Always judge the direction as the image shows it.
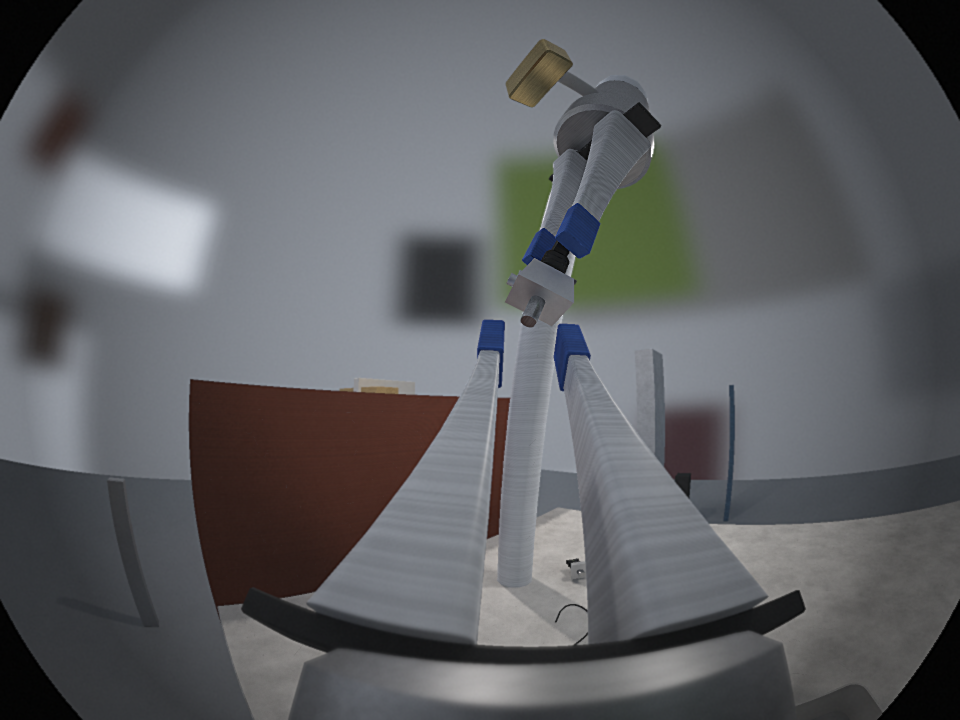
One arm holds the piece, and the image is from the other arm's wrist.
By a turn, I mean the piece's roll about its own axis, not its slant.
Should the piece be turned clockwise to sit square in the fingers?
yes
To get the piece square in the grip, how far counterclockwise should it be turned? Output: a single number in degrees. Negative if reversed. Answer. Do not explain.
-18
